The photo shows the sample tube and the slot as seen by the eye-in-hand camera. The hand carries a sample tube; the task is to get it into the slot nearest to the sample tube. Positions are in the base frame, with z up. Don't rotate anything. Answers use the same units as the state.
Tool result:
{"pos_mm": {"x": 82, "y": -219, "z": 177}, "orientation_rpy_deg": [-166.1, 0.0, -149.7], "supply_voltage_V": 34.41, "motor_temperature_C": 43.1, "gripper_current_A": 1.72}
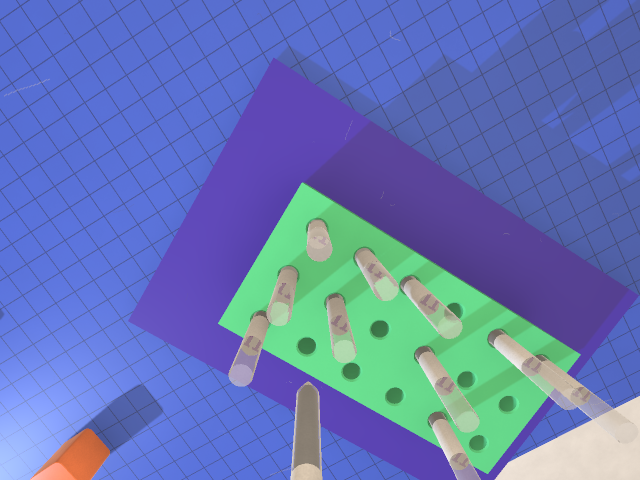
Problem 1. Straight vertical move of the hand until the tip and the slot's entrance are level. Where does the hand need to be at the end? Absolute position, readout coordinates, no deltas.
{"x": 82, "y": -219, "z": 137}
